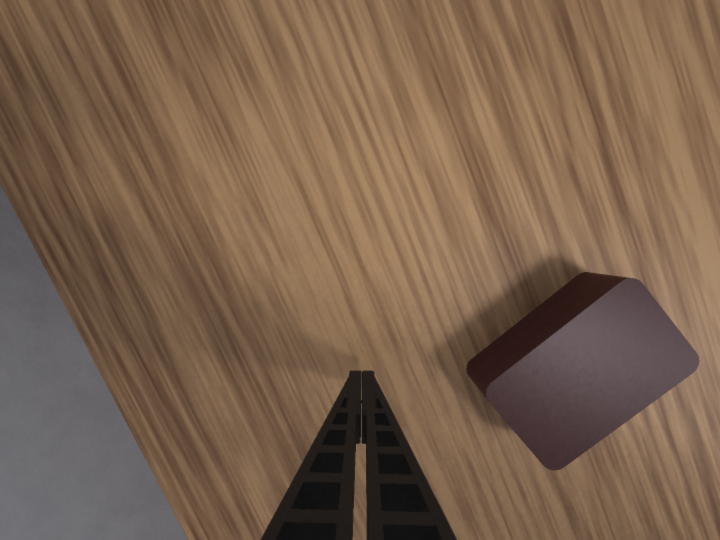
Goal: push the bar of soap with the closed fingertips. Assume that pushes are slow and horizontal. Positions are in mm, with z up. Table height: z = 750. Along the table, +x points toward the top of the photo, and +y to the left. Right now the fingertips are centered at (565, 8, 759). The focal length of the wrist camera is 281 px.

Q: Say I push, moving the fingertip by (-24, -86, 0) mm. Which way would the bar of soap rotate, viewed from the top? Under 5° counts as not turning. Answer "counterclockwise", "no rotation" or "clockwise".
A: counterclockwise

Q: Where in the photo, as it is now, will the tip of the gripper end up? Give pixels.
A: (542, 431)

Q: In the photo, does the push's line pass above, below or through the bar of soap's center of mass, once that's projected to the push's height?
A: Below it
